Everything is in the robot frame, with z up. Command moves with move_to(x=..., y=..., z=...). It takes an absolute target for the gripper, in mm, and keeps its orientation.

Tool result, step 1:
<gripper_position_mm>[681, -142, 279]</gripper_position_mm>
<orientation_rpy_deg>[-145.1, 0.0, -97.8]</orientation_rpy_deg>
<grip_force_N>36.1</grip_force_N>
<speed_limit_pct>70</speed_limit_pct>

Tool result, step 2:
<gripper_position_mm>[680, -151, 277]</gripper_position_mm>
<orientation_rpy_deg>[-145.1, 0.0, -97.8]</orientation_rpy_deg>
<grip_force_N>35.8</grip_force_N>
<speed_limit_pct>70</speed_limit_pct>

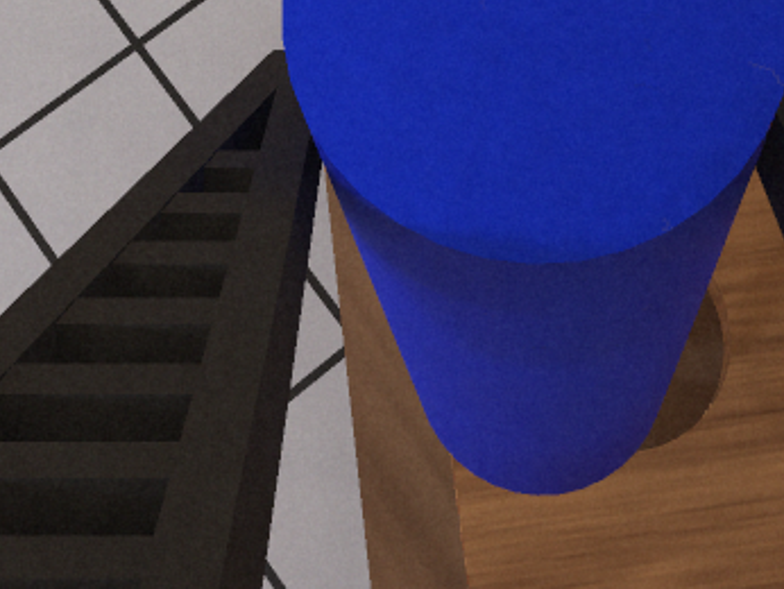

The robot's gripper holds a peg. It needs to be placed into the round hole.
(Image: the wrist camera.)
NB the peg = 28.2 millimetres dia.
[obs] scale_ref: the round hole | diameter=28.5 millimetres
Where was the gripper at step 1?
[681, -142, 279]
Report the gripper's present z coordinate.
277
